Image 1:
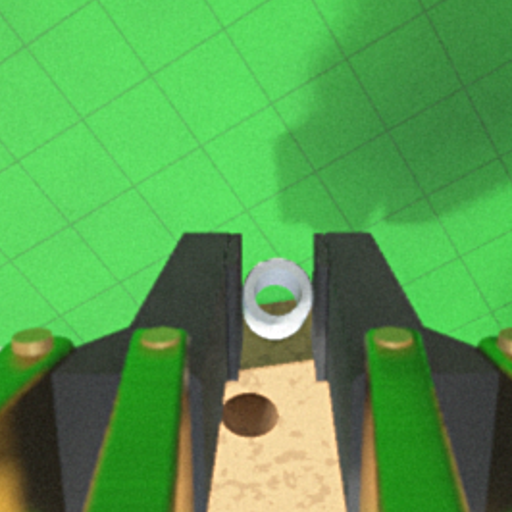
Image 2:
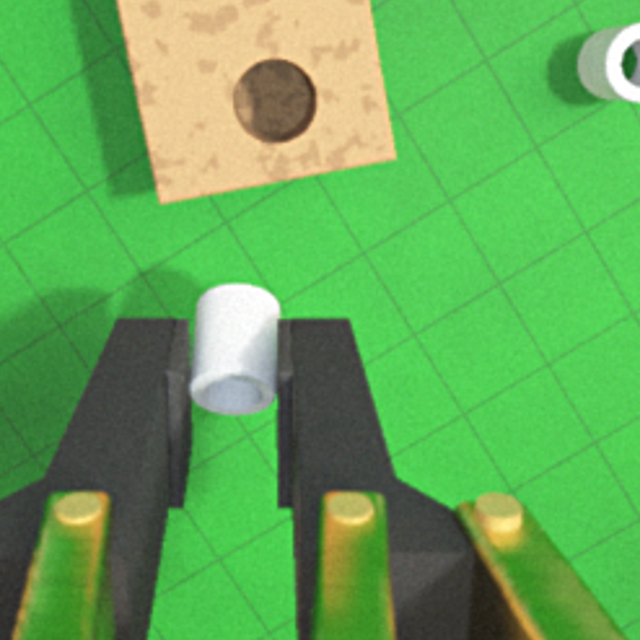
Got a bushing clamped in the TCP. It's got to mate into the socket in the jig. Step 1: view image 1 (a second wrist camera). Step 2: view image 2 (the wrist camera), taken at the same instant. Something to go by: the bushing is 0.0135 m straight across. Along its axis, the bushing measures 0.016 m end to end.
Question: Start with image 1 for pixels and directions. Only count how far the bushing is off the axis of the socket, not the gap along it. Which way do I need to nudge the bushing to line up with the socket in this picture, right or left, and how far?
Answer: Left, 4 mm
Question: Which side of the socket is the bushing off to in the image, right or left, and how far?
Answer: Right, 4 mm
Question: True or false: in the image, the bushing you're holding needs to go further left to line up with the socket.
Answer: True
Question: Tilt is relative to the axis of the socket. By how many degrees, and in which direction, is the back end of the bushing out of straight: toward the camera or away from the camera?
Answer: 42°, toward the camera
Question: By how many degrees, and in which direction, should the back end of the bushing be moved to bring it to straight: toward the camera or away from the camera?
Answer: 42°, away from the camera
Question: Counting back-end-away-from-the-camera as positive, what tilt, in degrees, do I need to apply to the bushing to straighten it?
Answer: 42 degrees
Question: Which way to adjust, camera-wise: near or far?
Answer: Far.
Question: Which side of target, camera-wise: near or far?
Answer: Near.
